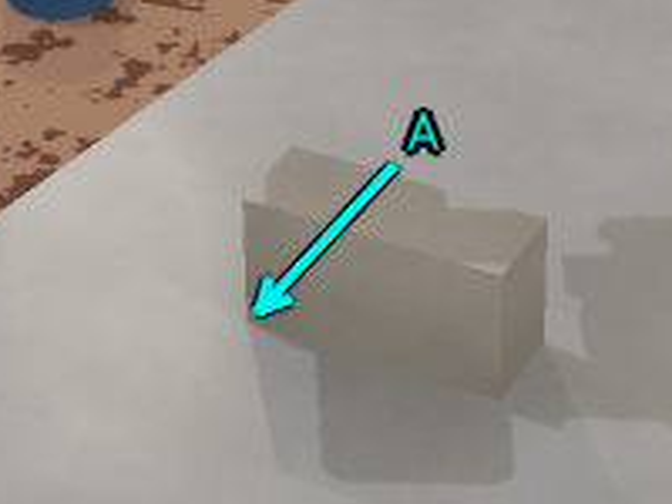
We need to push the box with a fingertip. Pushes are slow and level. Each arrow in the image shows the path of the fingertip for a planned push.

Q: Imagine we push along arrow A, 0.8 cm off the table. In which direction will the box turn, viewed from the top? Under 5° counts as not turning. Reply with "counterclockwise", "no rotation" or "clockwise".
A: counterclockwise
